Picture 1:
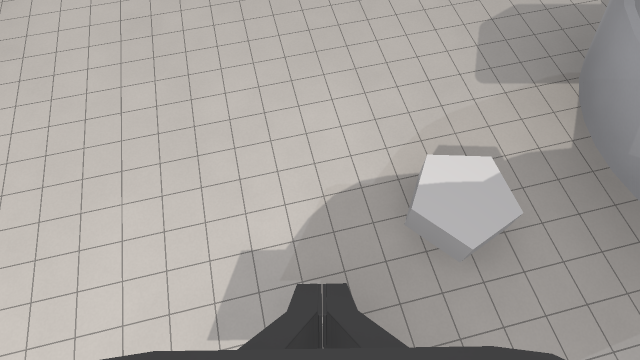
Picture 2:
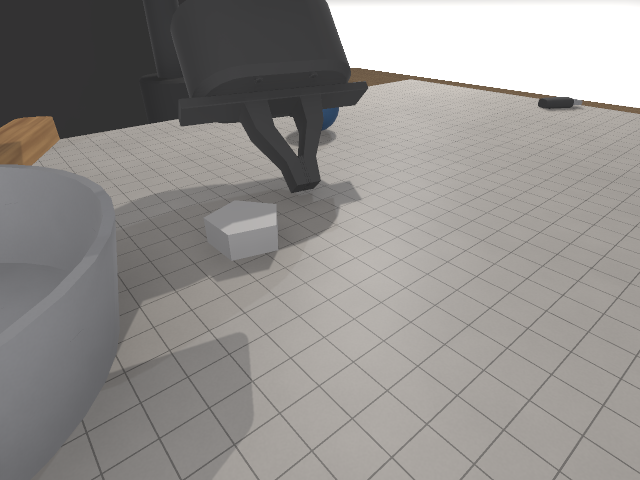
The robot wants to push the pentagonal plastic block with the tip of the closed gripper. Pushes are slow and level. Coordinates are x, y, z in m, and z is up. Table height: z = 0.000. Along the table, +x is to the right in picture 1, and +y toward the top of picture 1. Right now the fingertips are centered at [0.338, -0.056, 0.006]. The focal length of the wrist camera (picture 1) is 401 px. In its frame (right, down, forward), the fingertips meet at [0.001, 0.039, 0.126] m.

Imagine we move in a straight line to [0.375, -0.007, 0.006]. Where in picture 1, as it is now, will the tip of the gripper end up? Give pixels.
[420, 169]

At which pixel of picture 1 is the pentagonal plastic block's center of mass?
[458, 203]

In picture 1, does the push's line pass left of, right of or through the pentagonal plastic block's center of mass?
Left of it

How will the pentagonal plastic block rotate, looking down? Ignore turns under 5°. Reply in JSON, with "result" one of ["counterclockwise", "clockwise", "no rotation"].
{"result": "clockwise"}

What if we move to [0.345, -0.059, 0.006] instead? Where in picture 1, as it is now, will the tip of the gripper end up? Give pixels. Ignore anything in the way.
[345, 314]

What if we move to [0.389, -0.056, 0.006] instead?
[483, 303]

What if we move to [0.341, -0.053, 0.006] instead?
[330, 295]

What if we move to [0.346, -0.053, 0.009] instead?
[346, 292]

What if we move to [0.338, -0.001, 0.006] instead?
[321, 157]
